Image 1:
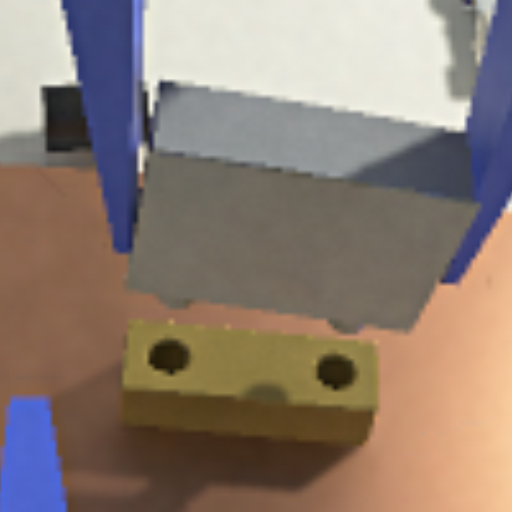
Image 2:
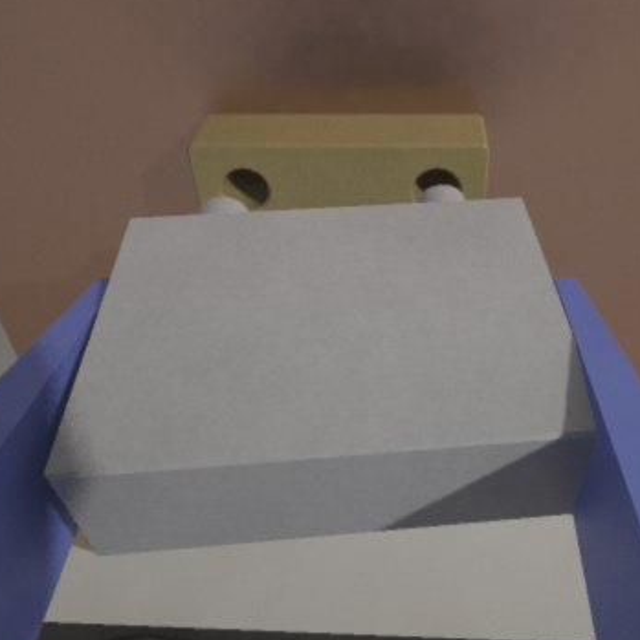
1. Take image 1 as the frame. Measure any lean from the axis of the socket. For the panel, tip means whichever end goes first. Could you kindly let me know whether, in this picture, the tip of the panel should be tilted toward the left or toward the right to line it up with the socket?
The tip should be tilted toward the right.
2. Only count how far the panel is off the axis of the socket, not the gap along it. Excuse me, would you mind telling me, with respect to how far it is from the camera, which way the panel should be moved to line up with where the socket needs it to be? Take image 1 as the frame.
Nearer the camera
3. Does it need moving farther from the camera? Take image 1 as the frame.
No.
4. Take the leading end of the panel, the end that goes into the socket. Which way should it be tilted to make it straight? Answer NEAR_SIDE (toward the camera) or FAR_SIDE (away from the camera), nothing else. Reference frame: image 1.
NEAR_SIDE
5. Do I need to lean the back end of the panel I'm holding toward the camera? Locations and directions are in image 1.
No.
